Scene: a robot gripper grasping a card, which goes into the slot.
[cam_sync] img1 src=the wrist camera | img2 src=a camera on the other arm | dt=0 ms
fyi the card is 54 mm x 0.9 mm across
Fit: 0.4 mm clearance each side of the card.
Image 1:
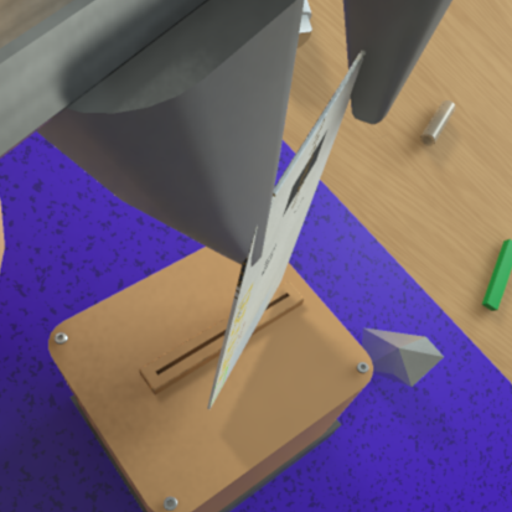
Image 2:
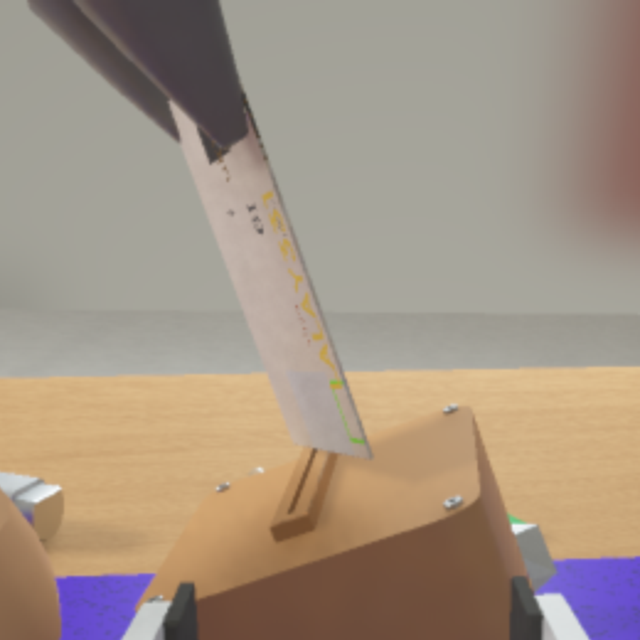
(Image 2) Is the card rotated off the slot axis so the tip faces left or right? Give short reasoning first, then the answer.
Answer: Tip at x=330, y=451
50 mm back along its center line: x=254, y=243
If it were straight, that would be at x=249, y=245
The difference has a component of 5.9 px right
At about 4.47 px/mm, that's 5.9 / 4.47 = 1.3 mm
Its tail end leans asin(1.3 / 50) = 1° that way, so its tip points left
Final answer: Left

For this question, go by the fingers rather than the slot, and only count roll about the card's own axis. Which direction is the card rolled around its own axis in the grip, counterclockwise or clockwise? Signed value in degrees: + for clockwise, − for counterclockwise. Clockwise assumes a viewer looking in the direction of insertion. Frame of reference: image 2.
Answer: -10

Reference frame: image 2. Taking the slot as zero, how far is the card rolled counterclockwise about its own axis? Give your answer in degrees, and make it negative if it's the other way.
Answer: 28

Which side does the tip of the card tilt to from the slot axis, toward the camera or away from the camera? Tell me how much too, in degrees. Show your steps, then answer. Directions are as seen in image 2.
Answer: If it were straight, the card would be seen about 77° from end-on
It's seen about 79° from end-on
Its tail end leans 79 - 77 = 2° away from the camera, so its tip points toward the camera
Final answer: Toward, 2 deg

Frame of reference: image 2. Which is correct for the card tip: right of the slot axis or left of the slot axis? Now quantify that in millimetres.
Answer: Right, 8.1 mm

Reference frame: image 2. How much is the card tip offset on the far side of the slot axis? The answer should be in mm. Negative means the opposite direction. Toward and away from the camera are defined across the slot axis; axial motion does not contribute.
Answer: 0.8
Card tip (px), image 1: x=246, y=340
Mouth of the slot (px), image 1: x=226, y=331
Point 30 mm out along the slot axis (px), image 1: x=233, y=282
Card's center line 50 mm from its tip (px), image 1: x=277, y=246
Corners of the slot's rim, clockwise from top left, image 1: x=156, y=370, x=285, y=293, x=288, y=296, x=159, y=374
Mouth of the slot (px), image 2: x=304, y=476
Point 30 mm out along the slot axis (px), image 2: x=255, y=358
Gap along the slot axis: 3.3 mm
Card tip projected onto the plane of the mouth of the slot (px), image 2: x=335, y=463
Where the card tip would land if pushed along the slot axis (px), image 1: x=245, y=345

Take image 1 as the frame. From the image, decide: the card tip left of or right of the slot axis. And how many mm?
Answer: Right, 7.2 mm
